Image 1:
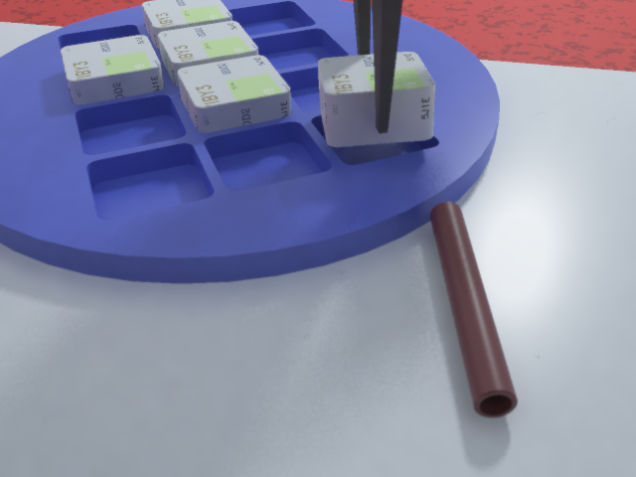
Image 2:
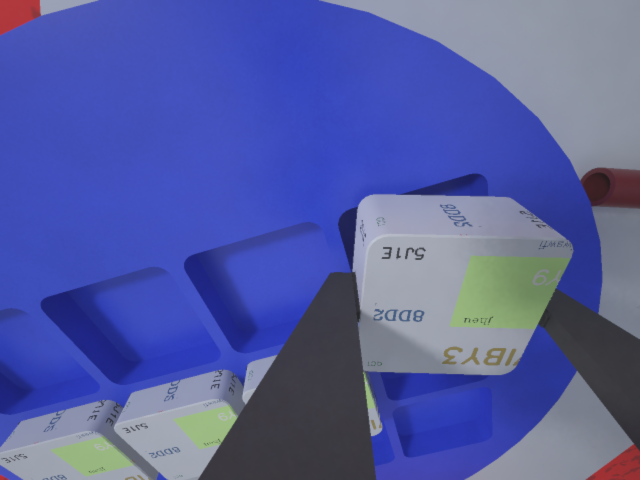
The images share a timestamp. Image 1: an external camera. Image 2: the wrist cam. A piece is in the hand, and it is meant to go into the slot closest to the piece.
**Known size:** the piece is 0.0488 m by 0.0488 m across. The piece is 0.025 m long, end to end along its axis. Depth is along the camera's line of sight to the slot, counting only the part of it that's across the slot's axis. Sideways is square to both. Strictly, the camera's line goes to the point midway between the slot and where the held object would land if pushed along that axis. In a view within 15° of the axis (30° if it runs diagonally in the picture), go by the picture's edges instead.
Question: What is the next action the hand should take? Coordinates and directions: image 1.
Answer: Tilt the piece's rear end 3° right and 5° towards the camera, pivoting on its leading end. Twist it 17° counterclockwise, as seen from its rear end. Then slide it straight in.
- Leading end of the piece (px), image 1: (374, 122)
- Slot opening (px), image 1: (373, 131)
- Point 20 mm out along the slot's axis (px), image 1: (374, 93)
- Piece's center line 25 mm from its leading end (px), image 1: (373, 72)
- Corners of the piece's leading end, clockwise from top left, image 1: (319, 107), (414, 99), (435, 140), (327, 148)
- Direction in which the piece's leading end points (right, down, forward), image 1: [0.05, 0.83, 0.55]
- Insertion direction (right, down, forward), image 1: [0.02, 0.78, 0.62]
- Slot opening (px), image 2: (419, 255)
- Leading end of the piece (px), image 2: (424, 262)
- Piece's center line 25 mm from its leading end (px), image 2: (450, 314)
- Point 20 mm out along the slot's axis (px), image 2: (442, 290)
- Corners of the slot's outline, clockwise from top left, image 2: (334, 213), (487, 168), (489, 290), (365, 322)
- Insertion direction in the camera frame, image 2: [-0.07, -0.47, 0.88]
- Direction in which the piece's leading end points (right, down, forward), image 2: [0.02, -0.50, 0.87]
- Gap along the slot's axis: 4.8 mm
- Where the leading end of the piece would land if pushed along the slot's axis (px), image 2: (419, 255)
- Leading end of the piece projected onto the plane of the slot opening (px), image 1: (373, 131)
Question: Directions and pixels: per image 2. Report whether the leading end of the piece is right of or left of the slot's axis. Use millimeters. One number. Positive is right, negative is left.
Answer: 0.3
